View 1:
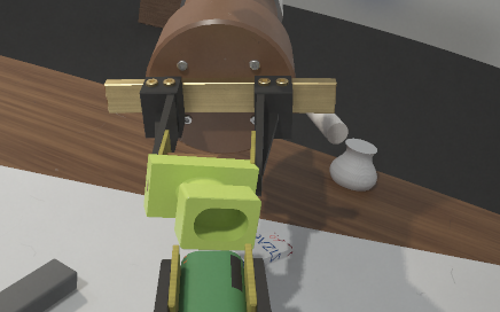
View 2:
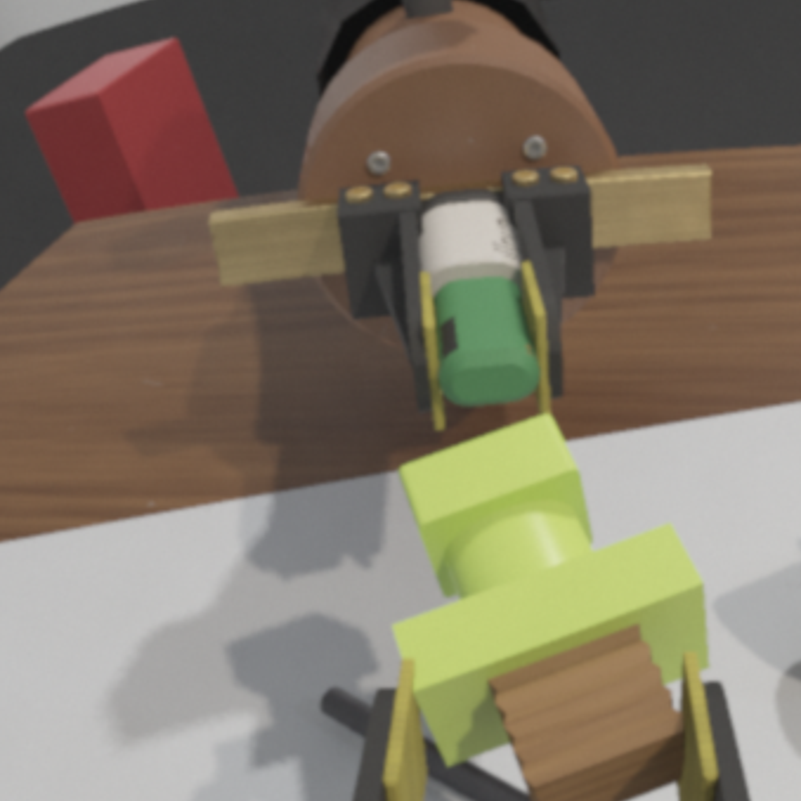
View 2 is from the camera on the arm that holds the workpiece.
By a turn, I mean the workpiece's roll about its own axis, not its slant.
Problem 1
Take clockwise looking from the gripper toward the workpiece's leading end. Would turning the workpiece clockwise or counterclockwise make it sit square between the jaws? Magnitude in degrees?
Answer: clockwise, 8 degrees
